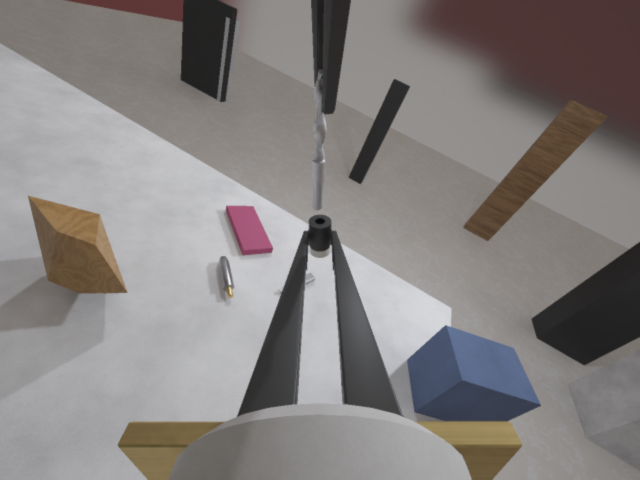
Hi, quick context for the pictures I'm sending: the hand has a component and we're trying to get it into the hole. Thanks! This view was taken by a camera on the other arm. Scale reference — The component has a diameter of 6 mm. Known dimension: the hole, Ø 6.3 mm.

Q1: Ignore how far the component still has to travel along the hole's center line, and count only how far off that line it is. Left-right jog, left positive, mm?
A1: -2 mm
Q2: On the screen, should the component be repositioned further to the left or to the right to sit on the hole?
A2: It should be repositioned further to the right.
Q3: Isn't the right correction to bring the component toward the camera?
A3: No
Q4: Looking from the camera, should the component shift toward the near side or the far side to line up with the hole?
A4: Far side
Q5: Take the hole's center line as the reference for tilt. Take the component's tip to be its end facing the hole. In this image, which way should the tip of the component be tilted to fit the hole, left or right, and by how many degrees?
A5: Right, 2 degrees
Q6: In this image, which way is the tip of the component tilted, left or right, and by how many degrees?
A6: Left, 2 degrees
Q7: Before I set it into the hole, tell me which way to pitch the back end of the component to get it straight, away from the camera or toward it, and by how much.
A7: Away from the camera by 7°
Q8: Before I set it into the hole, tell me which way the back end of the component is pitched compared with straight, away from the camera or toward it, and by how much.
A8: Toward the camera by 7°
